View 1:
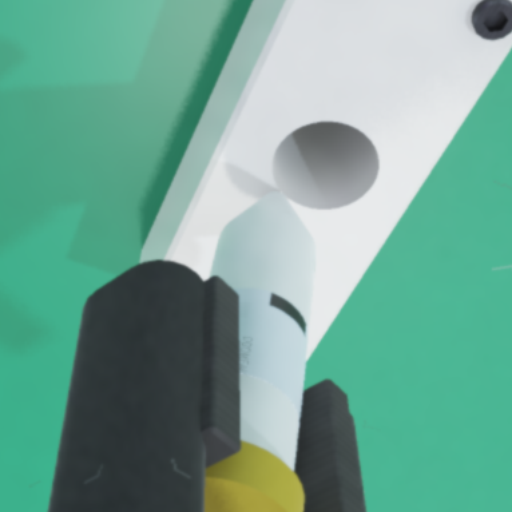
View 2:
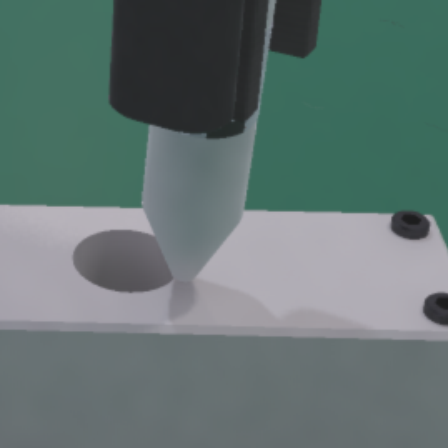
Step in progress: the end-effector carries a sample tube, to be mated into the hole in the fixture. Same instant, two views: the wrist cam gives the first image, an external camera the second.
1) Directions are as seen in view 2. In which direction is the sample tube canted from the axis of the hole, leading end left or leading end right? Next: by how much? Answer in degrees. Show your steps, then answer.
Leading end at (183, 273)
20 mm back along its center line: (196, 175)
If it were straight, that would be at (193, 168)
The difference has a component of 2.7 px right
At about 6.6 px/mm, that's 2.7 / 6.6 = 0.4 mm
Its rear end leans asin(0.4 / 20) = 1° that way, so its leading end points left
So: Left, 1°
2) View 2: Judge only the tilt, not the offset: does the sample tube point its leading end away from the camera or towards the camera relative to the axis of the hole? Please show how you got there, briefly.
Leading end at (183, 273)
20 mm back along its center line: (196, 175)
If it were straight, that would be at (193, 168)
The difference has a component of 6.6 px towards the camera
At about 3.44 px/mm, that's 6.6 / 3.44 = 1.9 mm
Its rear end leans asin(1.9 / 20) = 5° that way, so its leading end points away from the camera
So: Away
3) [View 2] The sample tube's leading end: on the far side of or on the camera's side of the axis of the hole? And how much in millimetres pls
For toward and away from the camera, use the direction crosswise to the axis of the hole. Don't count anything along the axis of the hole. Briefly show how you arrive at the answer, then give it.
View 2: leading end at (183, 273), hole at (126, 260)
View 1: leading end at (275, 201), hole at (325, 167)
Let g be the gap along the axis, d the offset away from view 2's camera, and s the offset to the right in view 2
s ≈ 9.4 mm
In view 2 it looks -1.4 mm out along the axis: 0.82 g + 0.58 d - 0.01 s = -1.4
In view 1 it looks -8.6 mm across the axis (right is positive): 0.81 d - 0.58 s = -8.6
Solving: g = 1.2 mm, d = -3.9 mm
So: Camera's side, 3.9 mm
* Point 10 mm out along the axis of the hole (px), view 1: (327, 202)
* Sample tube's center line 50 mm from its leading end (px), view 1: (236, 422)
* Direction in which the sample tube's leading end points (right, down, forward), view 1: [0.16, -0.58, 0.80]
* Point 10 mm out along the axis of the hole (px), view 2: (130, 209)
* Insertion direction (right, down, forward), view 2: [0.00, 0.88, 0.48]
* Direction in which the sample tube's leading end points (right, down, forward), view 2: [-0.01, 0.83, 0.56]
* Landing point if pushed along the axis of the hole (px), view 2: (183, 279)
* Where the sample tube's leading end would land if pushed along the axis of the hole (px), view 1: (275, 196)
